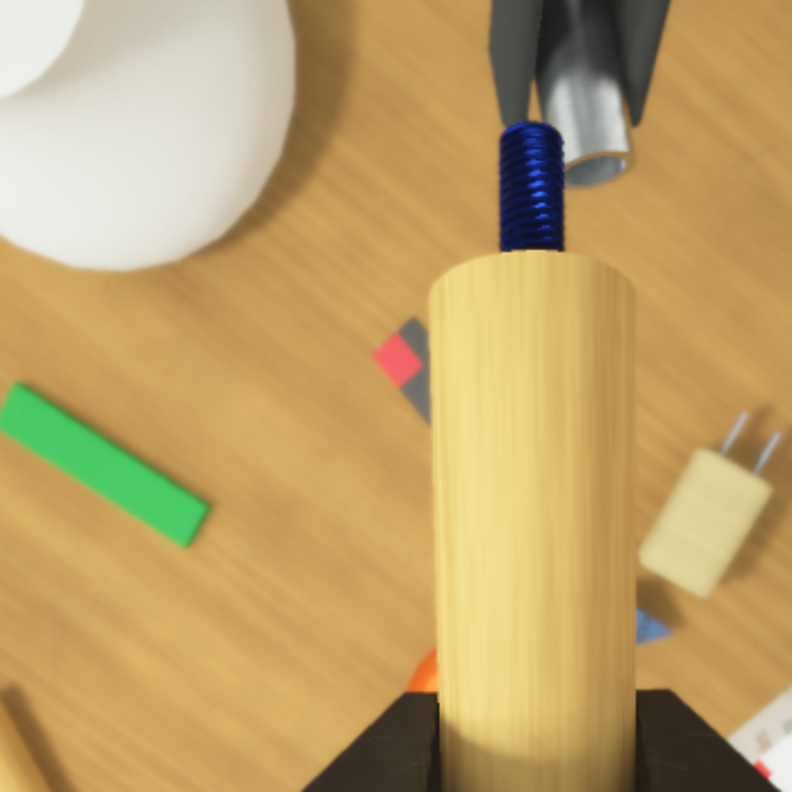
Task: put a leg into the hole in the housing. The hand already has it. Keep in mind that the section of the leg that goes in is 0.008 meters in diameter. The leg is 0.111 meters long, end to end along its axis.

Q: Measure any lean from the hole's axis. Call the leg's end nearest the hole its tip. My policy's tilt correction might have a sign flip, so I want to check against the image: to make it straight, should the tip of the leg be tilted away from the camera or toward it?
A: The tip should be tilted toward the camera.

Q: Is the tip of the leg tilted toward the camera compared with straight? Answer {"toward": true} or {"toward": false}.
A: {"toward": false}

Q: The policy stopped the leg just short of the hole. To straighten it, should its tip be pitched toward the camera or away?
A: Its tip should be pitched toward the camera.

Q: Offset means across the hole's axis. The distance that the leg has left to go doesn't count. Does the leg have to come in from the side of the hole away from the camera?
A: No

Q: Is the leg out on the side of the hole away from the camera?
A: No

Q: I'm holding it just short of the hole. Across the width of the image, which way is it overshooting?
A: To the left.

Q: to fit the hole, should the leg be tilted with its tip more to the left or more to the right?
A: left

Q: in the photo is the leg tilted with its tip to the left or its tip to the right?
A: right
